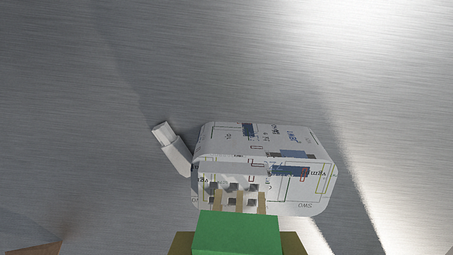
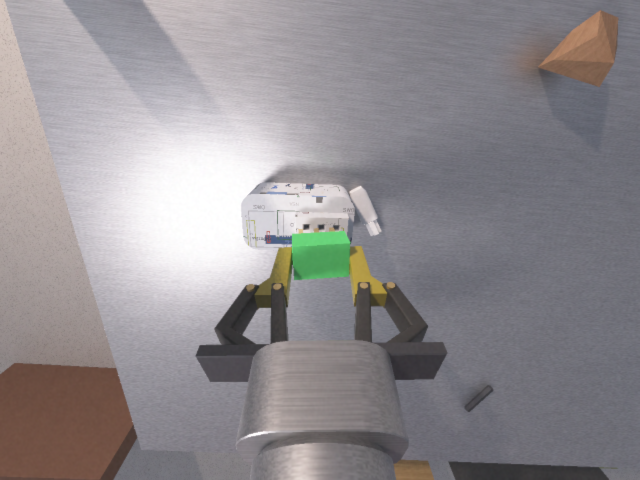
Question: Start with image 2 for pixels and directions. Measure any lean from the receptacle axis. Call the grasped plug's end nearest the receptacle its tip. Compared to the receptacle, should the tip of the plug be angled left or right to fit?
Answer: Right.
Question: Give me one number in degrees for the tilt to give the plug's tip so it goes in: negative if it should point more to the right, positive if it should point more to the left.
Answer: -5°
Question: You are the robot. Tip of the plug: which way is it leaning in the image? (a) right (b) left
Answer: b
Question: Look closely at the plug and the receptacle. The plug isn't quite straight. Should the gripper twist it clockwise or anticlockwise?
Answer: clockwise
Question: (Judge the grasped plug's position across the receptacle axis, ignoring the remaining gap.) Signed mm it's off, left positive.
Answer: 4 mm
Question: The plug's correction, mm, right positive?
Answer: 4 mm
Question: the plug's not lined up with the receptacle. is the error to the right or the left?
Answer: to the left
